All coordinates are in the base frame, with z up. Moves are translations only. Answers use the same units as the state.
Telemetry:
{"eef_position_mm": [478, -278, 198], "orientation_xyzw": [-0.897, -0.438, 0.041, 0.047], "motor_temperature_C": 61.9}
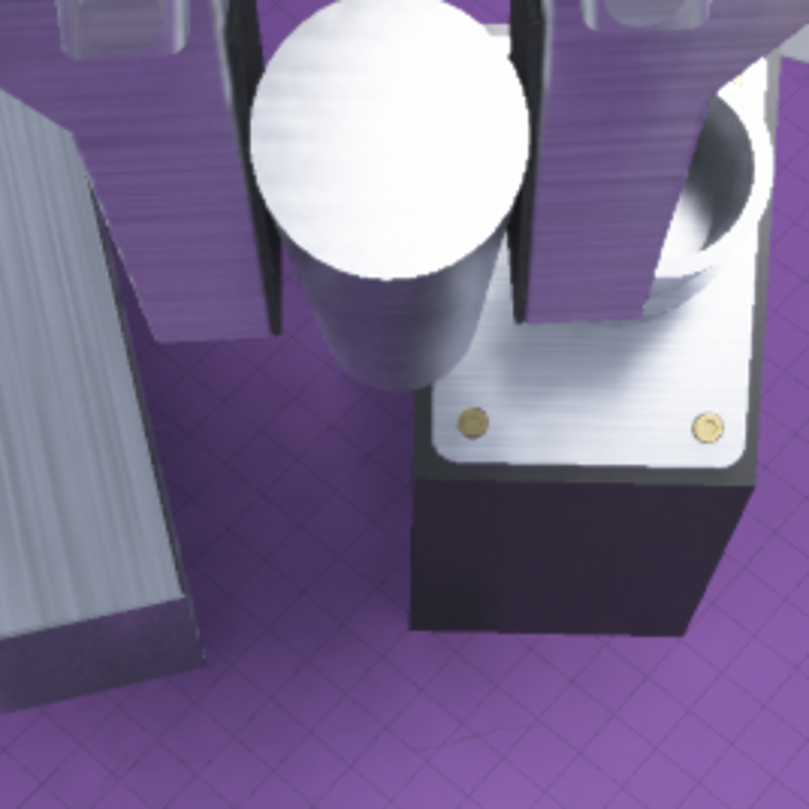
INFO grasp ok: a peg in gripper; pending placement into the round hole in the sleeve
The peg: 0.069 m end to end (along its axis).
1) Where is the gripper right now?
[478, -278, 198]
